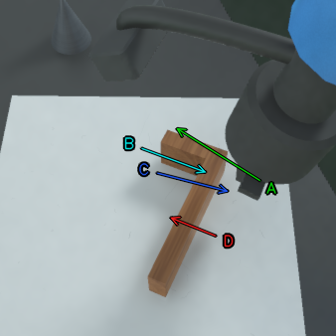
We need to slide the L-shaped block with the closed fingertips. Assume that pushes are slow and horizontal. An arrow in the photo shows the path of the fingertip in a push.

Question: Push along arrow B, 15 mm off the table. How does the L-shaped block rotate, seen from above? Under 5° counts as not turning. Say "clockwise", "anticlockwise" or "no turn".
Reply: clockwise
